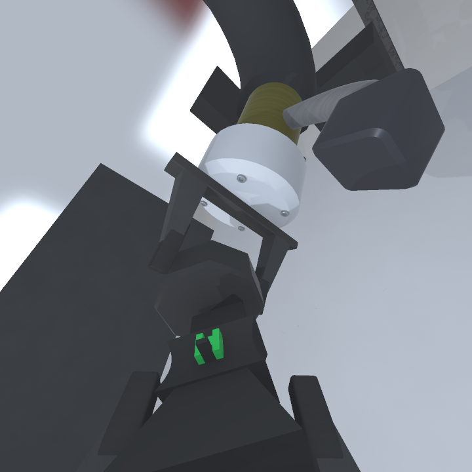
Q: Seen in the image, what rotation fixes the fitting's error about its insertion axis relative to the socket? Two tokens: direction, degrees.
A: anticlockwise 26
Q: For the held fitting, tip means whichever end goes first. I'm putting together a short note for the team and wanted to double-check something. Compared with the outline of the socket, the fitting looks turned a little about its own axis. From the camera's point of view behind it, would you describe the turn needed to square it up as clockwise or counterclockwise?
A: Counterclockwise
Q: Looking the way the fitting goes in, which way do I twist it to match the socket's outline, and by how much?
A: Counterclockwise, 26°
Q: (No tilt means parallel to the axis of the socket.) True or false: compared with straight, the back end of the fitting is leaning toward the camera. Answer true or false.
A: true
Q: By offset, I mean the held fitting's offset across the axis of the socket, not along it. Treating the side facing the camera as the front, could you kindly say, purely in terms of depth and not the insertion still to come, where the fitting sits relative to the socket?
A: In front of it
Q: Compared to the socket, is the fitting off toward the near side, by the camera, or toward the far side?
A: Toward the near side, 3 mm.
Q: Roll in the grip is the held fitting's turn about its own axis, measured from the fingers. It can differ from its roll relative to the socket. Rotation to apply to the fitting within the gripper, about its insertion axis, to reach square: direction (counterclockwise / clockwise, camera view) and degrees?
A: clockwise, 19°
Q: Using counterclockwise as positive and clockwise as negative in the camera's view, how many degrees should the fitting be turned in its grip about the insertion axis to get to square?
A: -19°
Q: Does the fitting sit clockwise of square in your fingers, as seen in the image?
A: No
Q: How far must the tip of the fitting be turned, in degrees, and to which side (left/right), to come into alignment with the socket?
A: 2 degrees, right
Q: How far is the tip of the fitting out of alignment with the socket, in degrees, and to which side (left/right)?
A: 2 degrees, left
